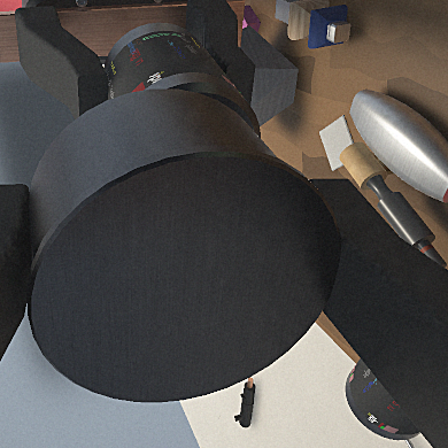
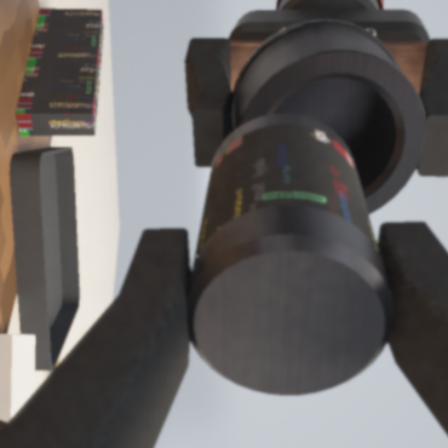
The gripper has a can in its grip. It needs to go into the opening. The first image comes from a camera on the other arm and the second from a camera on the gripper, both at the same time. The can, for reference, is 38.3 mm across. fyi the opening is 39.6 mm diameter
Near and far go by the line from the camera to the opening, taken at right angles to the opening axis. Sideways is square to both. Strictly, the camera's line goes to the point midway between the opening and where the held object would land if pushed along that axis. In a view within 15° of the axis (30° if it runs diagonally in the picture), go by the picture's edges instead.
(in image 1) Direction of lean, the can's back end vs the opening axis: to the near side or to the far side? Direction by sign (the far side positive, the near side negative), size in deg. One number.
2
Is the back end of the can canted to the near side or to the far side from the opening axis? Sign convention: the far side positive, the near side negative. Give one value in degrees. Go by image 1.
2
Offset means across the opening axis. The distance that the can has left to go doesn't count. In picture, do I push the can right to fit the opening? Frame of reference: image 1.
No
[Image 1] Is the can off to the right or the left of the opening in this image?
The right
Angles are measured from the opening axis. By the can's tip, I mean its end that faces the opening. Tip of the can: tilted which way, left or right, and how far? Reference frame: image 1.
3° to the left
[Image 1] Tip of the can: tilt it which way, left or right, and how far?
3° to the right
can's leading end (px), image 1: [192, 153]
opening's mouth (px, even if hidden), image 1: [150, 203]
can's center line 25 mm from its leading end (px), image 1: [174, 116]
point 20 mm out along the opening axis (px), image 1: [133, 163]
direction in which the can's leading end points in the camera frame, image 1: [0.11, 0.53, -0.84]
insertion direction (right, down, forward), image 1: [0.18, 0.53, -0.83]
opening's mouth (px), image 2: [330, 146]
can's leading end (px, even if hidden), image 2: [281, 179]
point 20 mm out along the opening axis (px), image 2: [342, 175]
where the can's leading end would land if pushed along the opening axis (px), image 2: [274, 147]
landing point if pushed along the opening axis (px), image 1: [219, 196]
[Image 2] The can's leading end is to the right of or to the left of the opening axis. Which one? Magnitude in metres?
0.016 m left
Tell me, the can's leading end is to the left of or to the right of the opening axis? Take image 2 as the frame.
left
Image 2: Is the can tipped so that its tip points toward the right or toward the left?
Its tip points toward the right.
